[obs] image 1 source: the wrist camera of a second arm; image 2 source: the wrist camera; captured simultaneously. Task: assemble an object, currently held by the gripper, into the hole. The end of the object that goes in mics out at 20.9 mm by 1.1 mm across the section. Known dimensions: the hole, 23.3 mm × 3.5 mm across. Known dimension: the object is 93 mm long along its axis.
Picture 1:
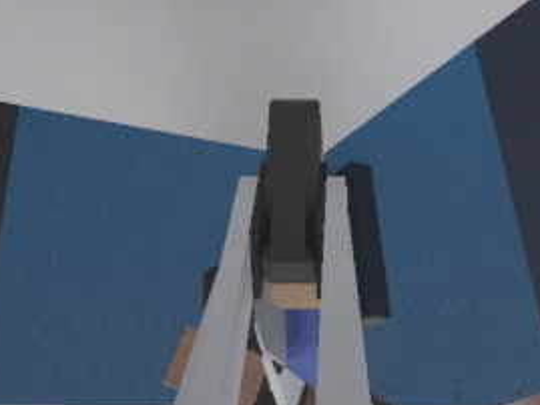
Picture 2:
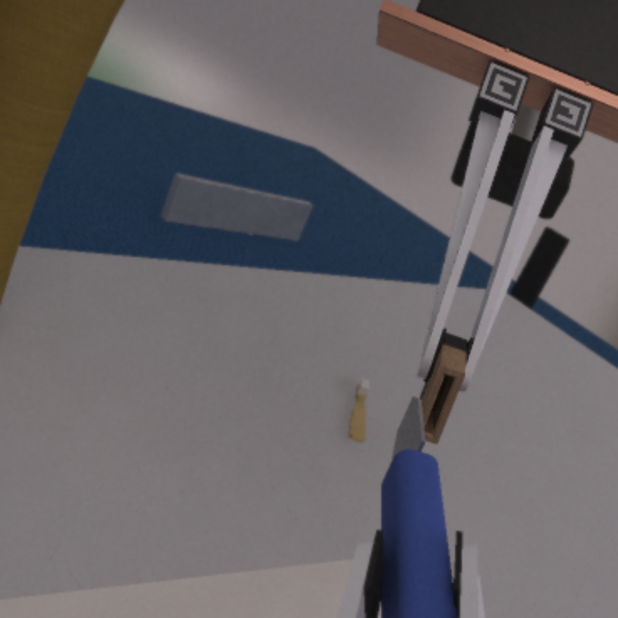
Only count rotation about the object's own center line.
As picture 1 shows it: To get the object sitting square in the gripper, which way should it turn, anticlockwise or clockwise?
clockwise
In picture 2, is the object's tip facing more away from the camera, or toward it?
away
